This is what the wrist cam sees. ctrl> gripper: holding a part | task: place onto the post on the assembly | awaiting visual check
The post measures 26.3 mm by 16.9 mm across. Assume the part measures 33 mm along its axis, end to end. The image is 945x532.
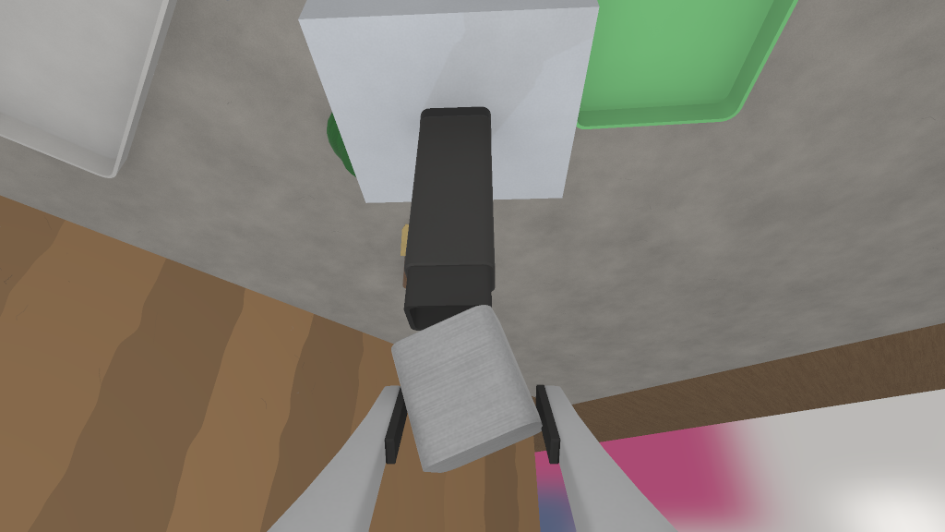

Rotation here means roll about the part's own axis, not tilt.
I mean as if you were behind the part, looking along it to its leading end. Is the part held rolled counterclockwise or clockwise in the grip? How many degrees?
Counterclockwise, 15 degrees
